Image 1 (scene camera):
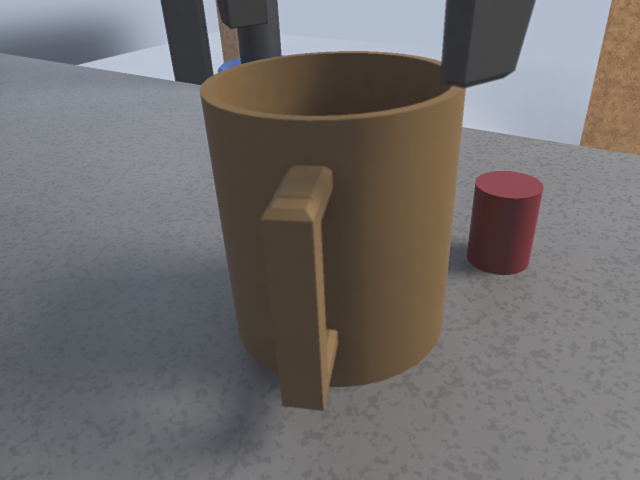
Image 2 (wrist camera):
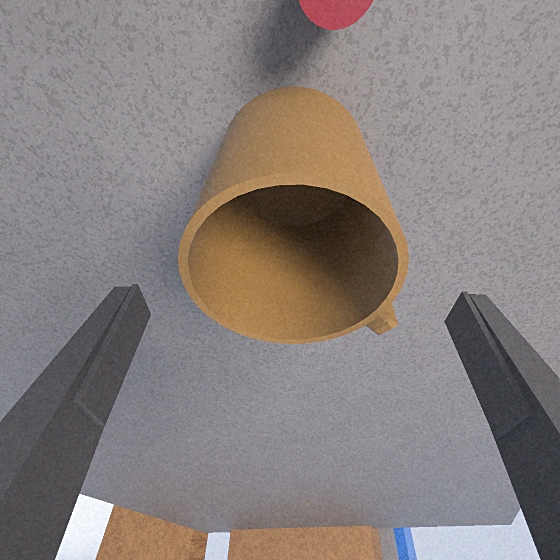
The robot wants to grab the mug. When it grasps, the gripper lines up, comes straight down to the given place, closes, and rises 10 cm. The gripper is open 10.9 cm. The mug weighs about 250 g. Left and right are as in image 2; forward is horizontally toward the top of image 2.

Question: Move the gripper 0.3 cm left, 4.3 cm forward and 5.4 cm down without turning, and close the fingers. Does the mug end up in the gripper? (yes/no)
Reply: no
